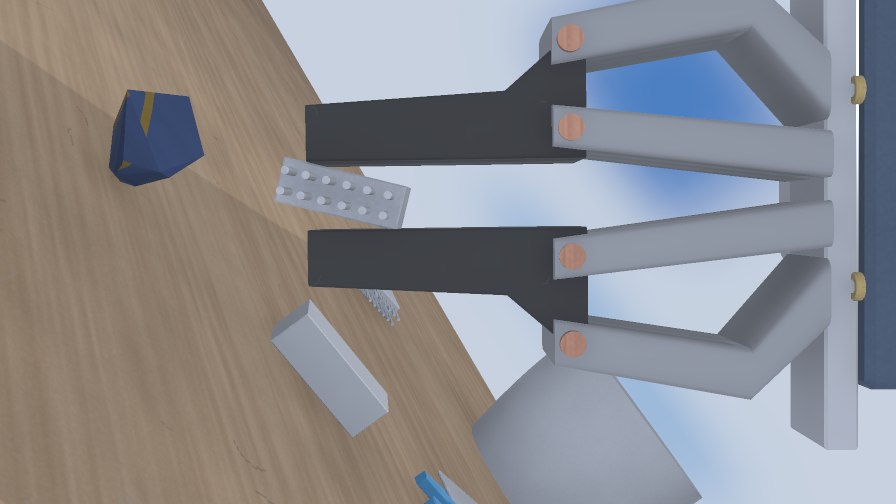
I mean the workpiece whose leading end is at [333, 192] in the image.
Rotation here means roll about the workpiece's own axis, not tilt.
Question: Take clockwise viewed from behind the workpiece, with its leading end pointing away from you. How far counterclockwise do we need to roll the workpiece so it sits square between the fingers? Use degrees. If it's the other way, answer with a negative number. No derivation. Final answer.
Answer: -14
